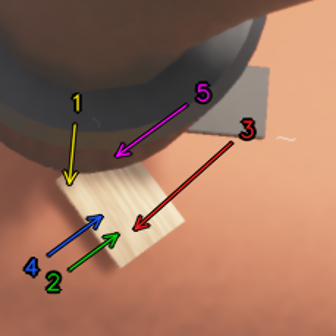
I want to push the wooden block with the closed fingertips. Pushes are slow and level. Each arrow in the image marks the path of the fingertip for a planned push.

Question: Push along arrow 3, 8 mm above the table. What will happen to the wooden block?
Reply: It slides, and turns clockwise by about 45° (seen from above).
